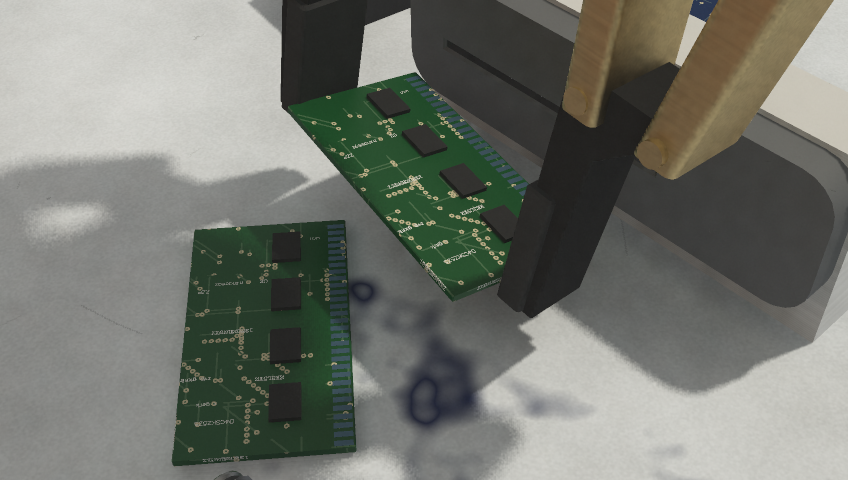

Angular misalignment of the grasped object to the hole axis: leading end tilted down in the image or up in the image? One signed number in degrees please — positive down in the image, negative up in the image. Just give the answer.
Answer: +11.1

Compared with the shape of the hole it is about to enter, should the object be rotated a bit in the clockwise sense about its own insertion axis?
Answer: No

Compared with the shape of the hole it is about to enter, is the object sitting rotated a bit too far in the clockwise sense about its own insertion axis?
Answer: Yes

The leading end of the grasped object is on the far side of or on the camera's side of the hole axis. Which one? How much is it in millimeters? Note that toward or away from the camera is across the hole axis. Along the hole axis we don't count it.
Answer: far side, 4.6 mm

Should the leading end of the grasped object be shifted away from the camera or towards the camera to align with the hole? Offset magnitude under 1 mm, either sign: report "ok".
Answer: towards

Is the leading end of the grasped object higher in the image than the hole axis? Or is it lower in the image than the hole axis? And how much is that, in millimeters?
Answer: lower, 4.0 mm
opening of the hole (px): (542,102)
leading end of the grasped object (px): (495,153)
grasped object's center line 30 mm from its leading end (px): (379,191)
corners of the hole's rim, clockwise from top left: (447,42), (652,165), (650,172), (447,48)
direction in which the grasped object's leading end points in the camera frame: [0.81, -0.30, 0.51]
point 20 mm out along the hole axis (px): (476,143)
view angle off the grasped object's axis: 54.4°
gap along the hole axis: 14.2 mm
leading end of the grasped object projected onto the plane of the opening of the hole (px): (540,125)
